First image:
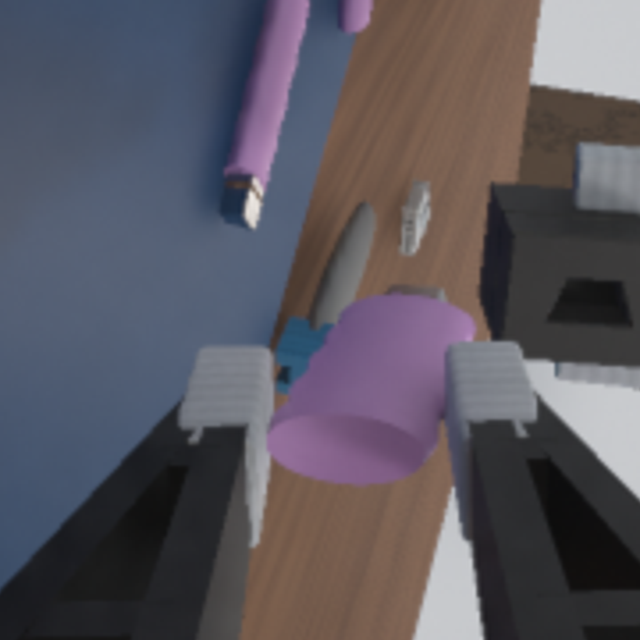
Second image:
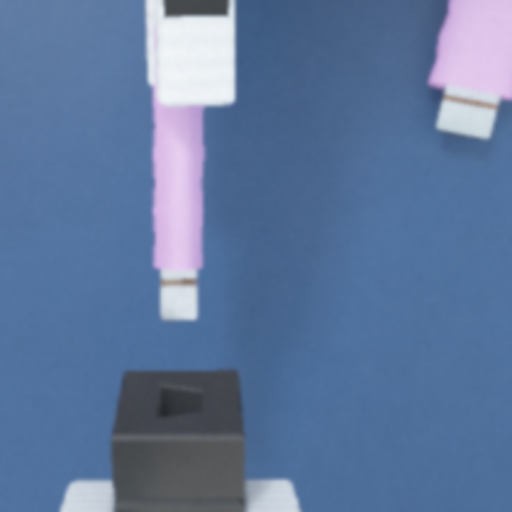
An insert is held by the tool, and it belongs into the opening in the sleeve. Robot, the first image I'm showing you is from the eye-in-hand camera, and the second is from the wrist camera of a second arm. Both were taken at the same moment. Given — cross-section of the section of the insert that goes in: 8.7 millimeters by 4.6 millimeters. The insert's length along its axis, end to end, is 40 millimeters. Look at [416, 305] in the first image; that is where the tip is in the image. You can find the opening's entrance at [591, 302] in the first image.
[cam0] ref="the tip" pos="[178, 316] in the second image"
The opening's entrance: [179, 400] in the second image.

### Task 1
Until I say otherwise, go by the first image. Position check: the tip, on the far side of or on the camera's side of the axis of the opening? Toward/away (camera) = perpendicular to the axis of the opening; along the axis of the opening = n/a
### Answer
camera's side
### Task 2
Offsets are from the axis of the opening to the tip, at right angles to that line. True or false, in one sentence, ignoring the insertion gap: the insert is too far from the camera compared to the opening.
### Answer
False, it is not too far from the camera.
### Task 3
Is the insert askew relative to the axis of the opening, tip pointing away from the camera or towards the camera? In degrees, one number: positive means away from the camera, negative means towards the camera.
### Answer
+5
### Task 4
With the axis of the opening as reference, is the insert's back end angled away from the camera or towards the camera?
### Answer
towards
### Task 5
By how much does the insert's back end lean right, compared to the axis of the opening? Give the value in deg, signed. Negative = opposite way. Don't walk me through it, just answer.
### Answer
-10
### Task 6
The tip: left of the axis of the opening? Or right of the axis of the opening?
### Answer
left
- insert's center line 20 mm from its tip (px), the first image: [385, 367]
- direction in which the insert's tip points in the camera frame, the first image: [0.18, -0.23, 0.96]
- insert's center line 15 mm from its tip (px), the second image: [178, 204]
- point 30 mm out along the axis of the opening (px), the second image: [175, 143]
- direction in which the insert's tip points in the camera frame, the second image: [0.00, 0.97, 0.24]
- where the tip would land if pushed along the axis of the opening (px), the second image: [178, 341]
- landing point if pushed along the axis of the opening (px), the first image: [414, 294]
